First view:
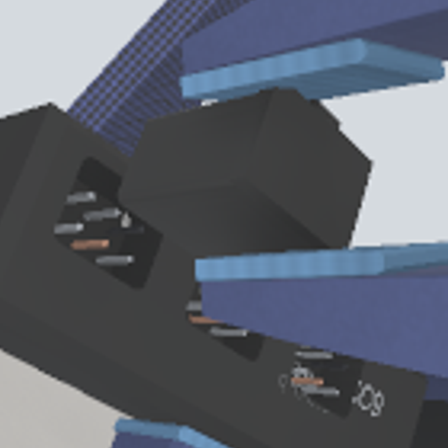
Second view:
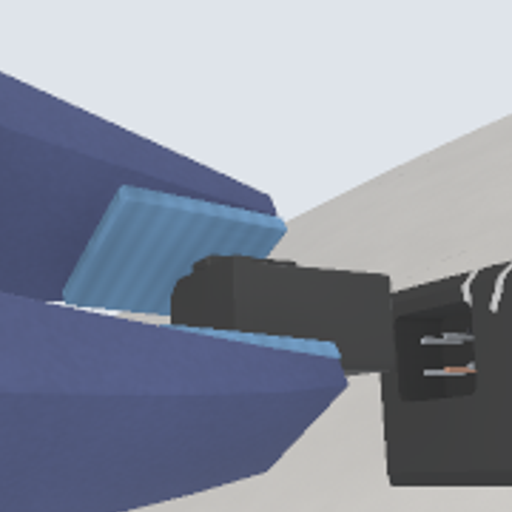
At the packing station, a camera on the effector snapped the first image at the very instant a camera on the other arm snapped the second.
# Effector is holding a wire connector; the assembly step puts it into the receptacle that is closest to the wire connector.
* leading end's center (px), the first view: (175, 190)
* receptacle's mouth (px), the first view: (114, 224)
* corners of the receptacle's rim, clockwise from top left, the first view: (86, 152), (172, 212), (141, 294), (51, 238)
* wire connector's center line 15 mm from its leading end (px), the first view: (274, 175)
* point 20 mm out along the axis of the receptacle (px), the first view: (232, 212)
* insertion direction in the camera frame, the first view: [-0.55, 0.04, 0.84]
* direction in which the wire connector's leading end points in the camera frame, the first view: [-0.55, 0.05, 0.84]
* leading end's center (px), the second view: (357, 328)
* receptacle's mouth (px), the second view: (433, 353)
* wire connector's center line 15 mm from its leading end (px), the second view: (244, 324)
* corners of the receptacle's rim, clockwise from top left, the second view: (393, 317), (470, 298), (477, 394), (399, 403)
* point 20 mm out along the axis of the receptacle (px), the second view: (295, 353)
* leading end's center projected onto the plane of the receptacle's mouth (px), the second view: (426, 330)
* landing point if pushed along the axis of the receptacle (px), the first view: (117, 198)

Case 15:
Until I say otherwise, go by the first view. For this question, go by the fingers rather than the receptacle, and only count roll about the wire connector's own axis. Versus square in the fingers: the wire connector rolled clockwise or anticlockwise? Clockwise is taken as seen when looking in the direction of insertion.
clockwise

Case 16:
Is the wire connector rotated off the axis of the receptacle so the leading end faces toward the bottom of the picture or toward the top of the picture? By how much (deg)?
down, 1°
